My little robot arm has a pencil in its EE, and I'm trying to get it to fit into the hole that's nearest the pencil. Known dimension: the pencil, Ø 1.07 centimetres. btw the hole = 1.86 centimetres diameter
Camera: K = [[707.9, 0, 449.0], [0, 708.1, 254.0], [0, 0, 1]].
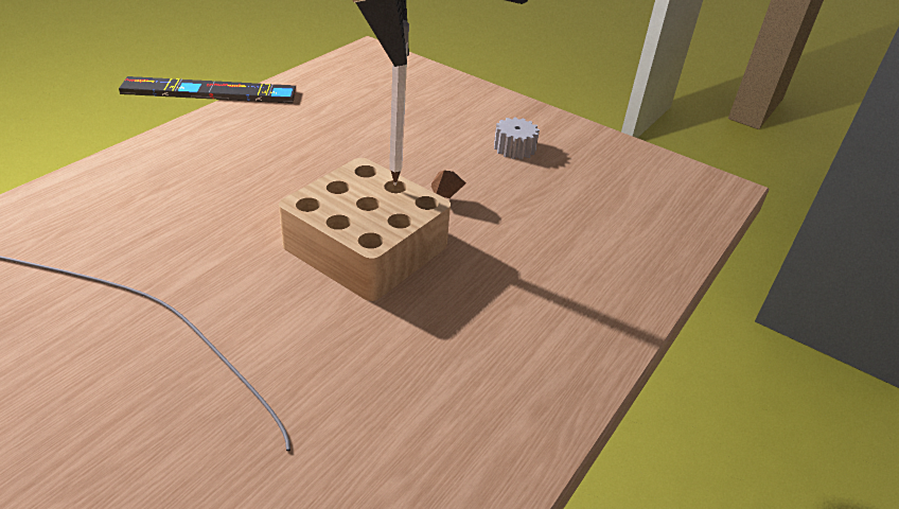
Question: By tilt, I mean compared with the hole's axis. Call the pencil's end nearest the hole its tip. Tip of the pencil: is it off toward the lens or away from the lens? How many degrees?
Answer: Away from the lens, 3°
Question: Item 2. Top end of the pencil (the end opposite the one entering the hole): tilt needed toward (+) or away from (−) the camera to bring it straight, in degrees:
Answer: -3°
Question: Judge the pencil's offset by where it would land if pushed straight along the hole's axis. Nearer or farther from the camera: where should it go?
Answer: farther
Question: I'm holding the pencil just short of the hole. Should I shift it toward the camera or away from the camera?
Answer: I should shift it away from the camera.
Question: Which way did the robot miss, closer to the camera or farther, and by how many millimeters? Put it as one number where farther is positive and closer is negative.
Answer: -4.5 mm
